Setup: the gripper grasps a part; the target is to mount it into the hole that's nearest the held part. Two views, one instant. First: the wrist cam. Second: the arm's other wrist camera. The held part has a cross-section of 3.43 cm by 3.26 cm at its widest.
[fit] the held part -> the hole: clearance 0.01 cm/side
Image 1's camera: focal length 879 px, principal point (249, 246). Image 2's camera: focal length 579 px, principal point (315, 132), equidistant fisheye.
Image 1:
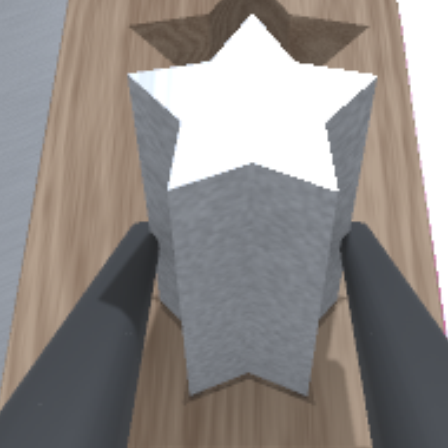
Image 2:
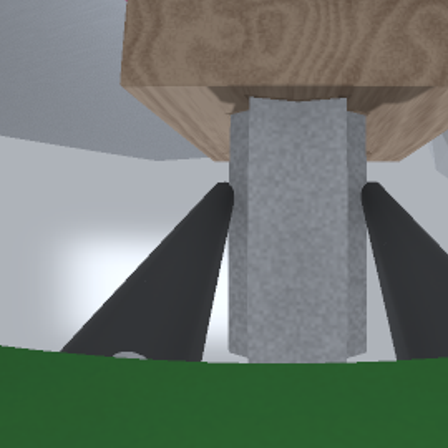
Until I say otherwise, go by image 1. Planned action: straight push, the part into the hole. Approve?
Yes. It's lined up and straight, so slide it straight in.
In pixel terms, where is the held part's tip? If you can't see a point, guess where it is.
(248, 325)
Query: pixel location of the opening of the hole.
(248, 325)
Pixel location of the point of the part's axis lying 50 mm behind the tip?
(251, 152)
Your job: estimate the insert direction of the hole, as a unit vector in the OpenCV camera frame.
[0.00, 0.56, 0.83]
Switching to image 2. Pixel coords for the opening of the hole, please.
(298, 109)
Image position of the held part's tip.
(298, 110)
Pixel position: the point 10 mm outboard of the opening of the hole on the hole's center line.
(298, 150)
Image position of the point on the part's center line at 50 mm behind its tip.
(297, 318)
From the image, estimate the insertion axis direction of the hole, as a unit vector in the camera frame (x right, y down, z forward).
[-0.01, -0.99, 0.16]
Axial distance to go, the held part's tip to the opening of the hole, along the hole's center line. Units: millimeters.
0 mm
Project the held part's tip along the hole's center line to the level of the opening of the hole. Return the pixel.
(298, 109)
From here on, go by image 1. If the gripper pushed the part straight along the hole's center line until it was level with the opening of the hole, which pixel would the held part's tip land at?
(248, 325)
